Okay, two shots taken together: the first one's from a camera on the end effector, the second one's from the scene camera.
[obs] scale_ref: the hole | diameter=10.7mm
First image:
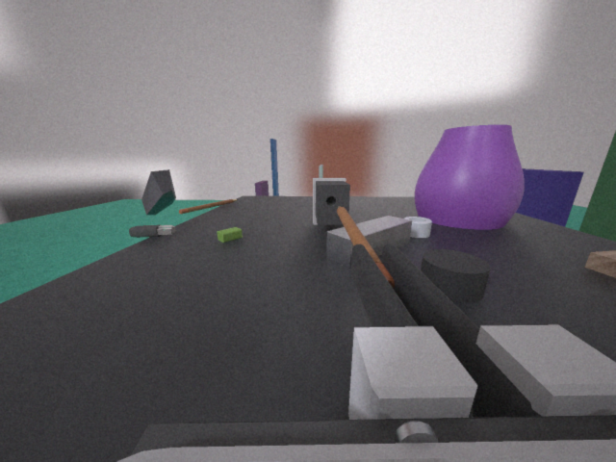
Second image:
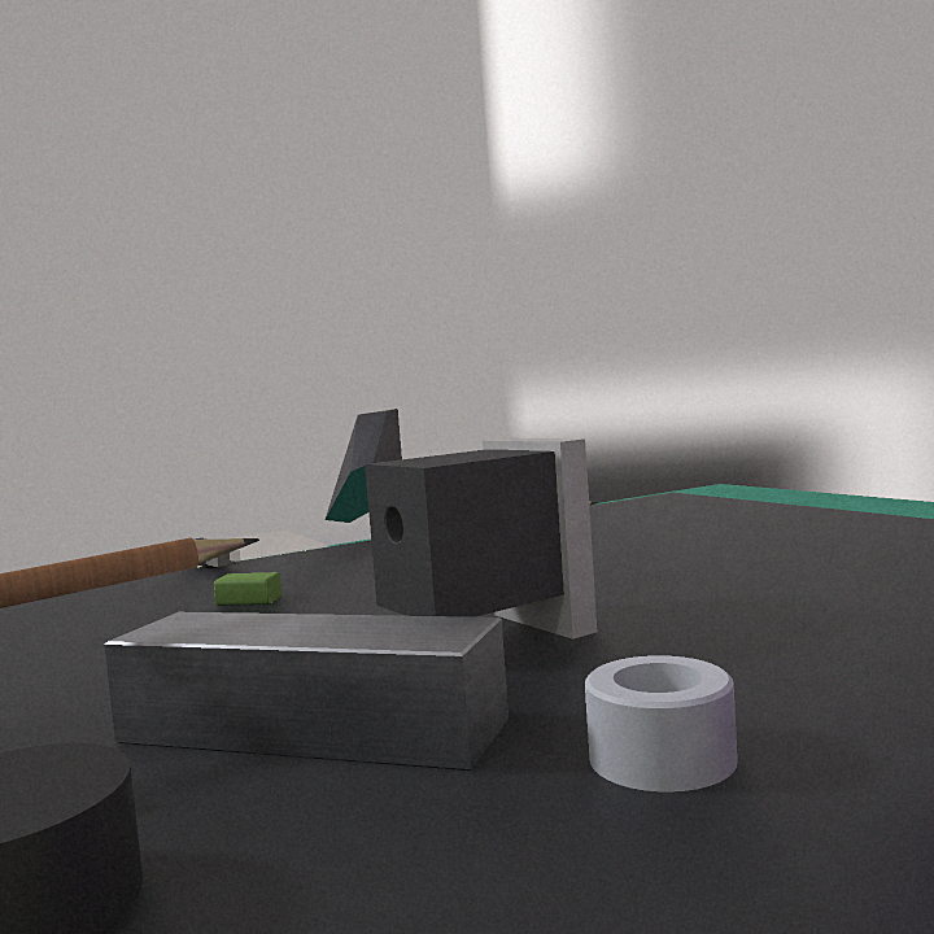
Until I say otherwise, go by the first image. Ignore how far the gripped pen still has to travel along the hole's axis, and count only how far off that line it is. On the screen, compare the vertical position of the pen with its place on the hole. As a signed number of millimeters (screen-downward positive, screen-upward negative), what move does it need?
+2.5 mm

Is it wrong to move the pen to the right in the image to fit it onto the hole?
Yes

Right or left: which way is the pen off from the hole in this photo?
It's off to the right.

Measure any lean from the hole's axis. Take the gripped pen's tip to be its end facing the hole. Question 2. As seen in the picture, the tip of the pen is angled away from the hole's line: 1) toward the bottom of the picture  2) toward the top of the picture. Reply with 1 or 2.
2
